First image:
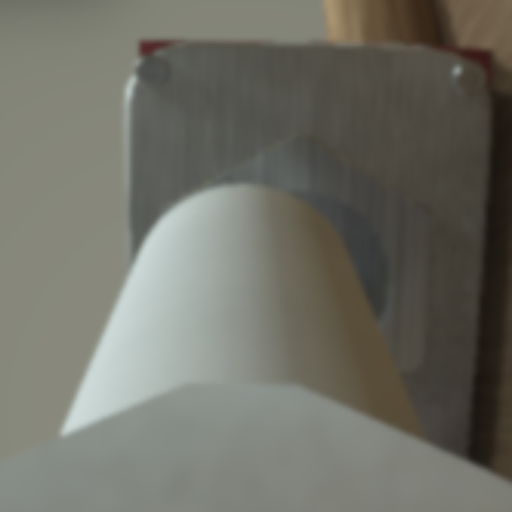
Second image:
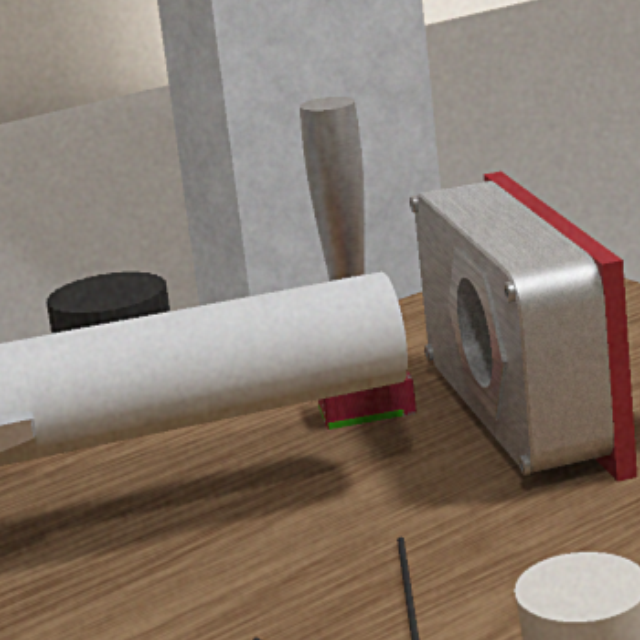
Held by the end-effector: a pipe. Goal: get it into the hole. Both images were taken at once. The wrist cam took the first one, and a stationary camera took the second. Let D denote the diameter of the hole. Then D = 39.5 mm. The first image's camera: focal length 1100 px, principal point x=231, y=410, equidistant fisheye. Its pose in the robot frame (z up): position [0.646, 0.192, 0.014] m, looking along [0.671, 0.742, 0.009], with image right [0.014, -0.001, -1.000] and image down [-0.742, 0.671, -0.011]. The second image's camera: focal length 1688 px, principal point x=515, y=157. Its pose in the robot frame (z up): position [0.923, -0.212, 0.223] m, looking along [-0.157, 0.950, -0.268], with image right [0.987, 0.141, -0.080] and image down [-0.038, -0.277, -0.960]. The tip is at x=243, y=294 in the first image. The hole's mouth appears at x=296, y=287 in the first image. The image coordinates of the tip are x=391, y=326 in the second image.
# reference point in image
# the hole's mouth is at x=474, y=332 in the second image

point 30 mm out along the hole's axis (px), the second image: x=392, y=348
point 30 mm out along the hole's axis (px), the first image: x=304, y=328
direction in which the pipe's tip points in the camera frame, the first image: [0.01, -0.35, 0.94]

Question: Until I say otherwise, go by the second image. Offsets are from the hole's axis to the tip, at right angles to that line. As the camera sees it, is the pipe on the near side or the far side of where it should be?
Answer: the near side

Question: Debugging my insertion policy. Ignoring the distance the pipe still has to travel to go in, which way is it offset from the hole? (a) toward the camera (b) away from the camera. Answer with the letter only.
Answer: a
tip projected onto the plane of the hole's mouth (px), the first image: x=243, y=256
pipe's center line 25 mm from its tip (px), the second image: x=320, y=340

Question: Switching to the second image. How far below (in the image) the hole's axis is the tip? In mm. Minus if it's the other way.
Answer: -7.5

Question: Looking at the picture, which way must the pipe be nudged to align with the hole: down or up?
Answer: Down
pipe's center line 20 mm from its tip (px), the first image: x=243, y=325
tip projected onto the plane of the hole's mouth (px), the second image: x=477, y=309

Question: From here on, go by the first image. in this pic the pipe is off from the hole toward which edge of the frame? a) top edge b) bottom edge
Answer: a
